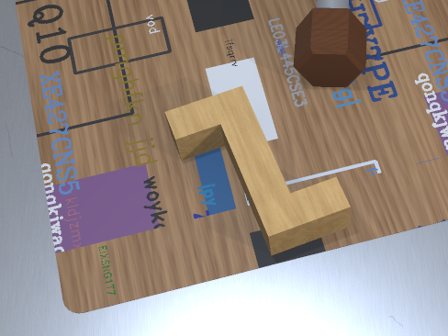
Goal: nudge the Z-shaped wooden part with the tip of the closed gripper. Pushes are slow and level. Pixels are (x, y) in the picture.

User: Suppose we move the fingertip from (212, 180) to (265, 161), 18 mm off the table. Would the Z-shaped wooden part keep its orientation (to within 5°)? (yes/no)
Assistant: yes
